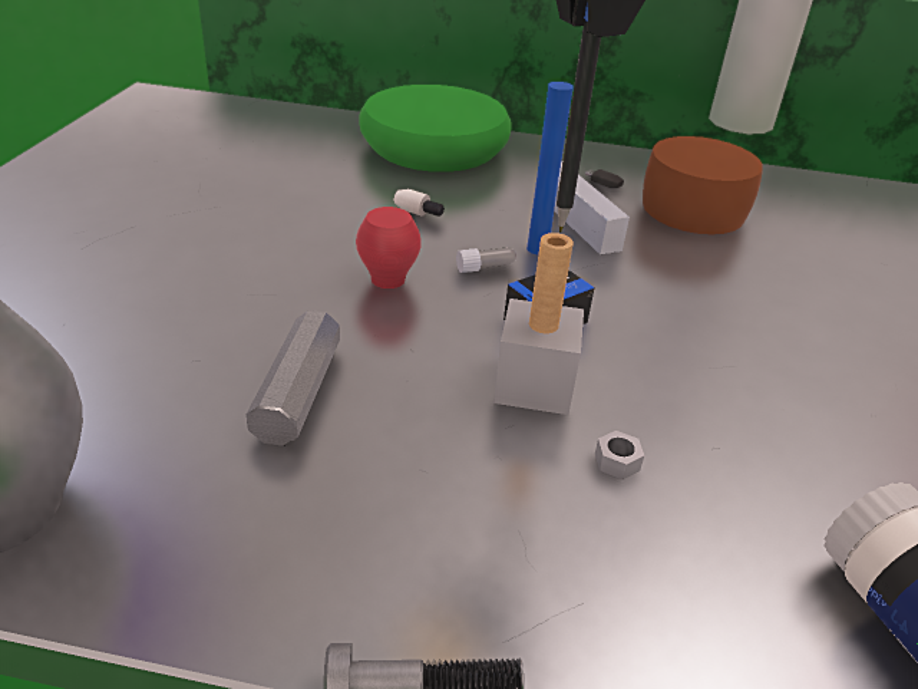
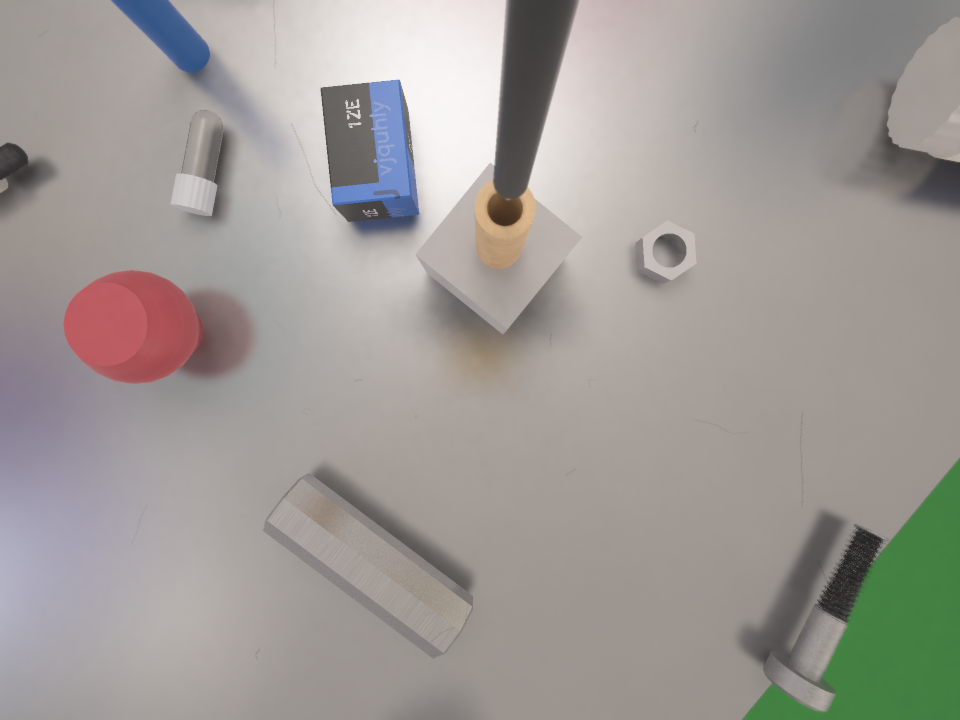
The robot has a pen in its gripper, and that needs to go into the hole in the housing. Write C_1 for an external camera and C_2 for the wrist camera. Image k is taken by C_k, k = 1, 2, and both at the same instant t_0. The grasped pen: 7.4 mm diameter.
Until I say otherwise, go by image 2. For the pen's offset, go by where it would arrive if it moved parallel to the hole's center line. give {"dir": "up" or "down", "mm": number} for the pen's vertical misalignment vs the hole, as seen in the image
{"dir": "up", "mm": 1}
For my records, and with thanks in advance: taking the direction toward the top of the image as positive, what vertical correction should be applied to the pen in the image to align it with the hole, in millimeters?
-1 mm
